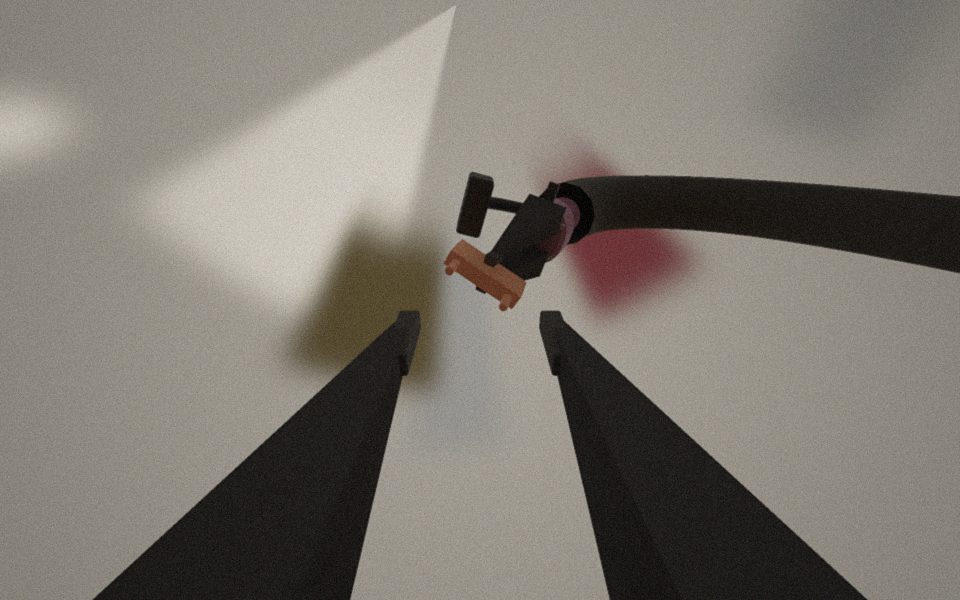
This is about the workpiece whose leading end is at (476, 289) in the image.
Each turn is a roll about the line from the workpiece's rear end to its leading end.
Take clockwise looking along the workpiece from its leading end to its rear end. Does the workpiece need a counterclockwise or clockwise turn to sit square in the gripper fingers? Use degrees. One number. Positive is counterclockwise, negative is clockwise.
15.3

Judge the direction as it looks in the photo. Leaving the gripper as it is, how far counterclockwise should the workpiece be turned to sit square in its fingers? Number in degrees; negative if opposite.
15.3

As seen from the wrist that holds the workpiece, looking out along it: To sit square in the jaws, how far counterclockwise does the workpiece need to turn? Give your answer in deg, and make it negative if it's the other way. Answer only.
-15.3

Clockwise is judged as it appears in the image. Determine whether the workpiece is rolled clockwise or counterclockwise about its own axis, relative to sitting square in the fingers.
clockwise
